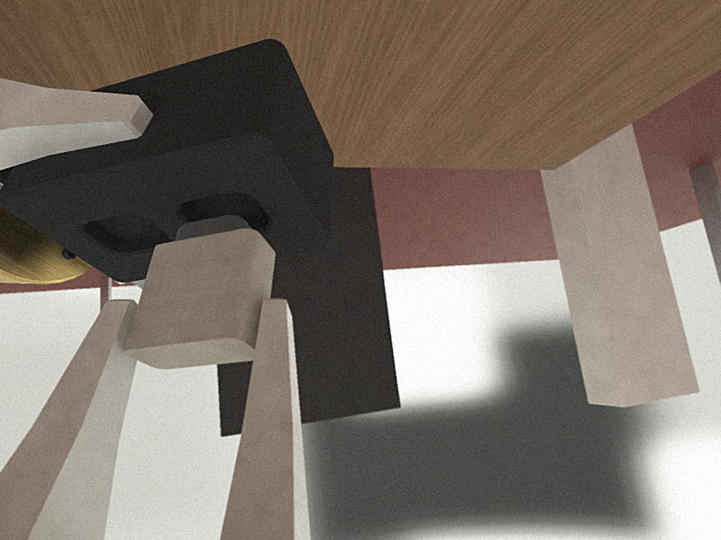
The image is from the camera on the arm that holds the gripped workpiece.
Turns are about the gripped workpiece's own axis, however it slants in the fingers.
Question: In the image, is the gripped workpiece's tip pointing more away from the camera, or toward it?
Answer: away
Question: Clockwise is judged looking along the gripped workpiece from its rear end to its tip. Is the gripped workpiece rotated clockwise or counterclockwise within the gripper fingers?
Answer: counterclockwise
